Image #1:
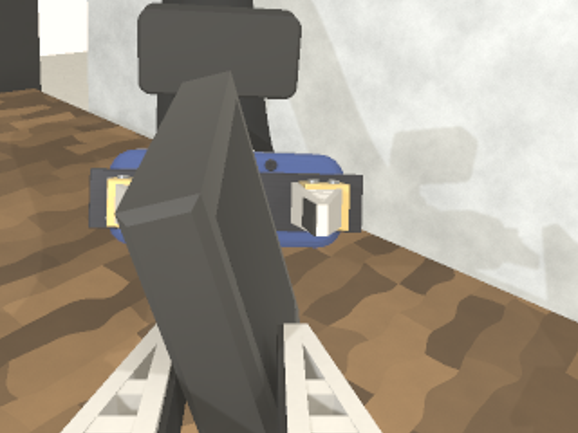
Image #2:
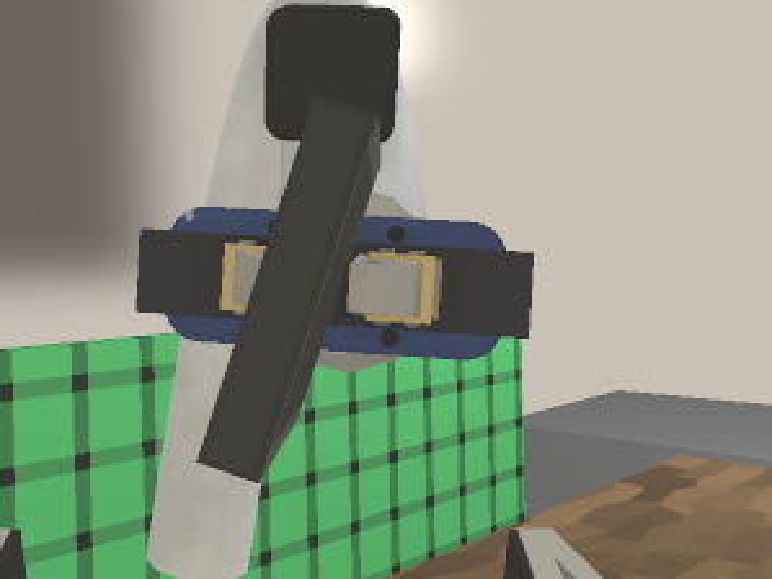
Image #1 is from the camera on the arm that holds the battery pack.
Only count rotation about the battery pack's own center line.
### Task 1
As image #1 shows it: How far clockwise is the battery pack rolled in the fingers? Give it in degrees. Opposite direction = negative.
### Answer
-14.4
